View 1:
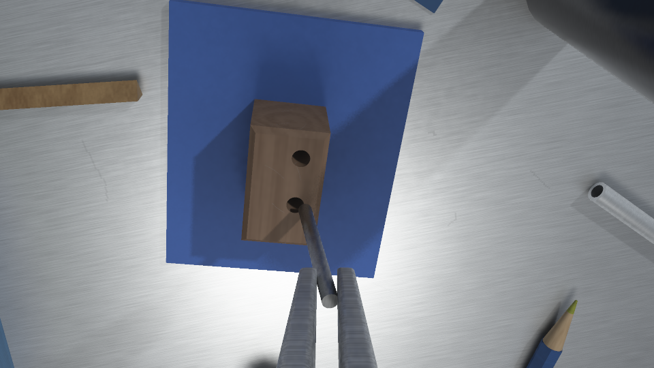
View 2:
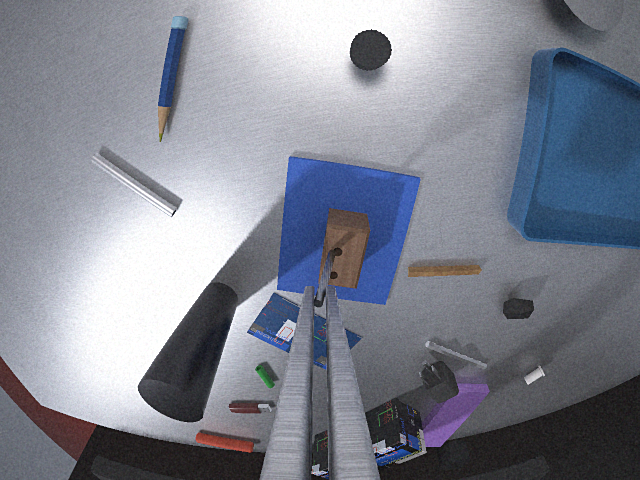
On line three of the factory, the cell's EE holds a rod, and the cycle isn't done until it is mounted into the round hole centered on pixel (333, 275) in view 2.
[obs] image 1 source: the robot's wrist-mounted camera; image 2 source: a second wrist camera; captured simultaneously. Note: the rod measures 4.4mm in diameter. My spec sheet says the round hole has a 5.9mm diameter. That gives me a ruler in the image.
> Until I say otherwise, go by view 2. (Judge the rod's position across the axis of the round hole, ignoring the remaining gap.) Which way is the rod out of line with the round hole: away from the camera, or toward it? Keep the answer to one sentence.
It is out of line toward the camera.
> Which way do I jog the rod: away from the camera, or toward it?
away
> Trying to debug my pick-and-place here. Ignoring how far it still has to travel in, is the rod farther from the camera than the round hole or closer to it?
Closer
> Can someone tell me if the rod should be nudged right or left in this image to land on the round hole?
It should be nudged right.
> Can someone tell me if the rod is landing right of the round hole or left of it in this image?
It's landing left of it.
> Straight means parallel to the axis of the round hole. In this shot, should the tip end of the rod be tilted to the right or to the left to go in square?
It should be tilted to the left.
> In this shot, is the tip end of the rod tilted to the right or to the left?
It's tilted to the right.
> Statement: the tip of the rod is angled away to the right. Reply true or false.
true
